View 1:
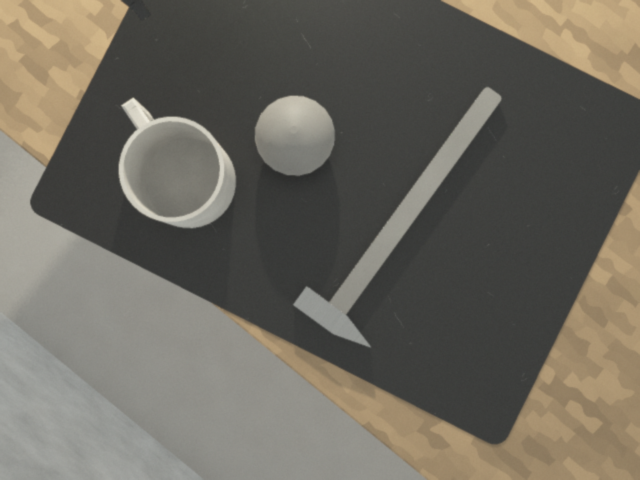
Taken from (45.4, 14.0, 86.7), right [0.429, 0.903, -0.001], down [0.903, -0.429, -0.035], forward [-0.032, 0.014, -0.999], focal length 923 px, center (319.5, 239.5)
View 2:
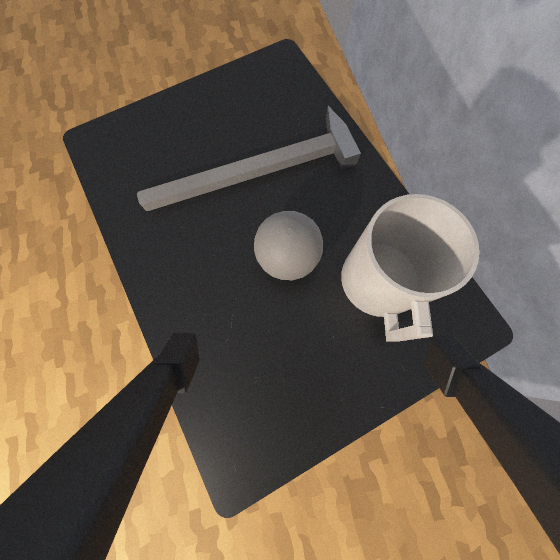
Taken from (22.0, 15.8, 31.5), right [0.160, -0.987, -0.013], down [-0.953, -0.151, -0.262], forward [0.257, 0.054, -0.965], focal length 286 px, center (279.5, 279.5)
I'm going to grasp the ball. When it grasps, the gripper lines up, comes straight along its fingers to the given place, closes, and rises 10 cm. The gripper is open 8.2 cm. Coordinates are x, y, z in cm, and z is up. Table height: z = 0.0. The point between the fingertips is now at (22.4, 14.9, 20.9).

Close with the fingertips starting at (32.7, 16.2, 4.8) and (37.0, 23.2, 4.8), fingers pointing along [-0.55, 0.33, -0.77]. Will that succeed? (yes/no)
no
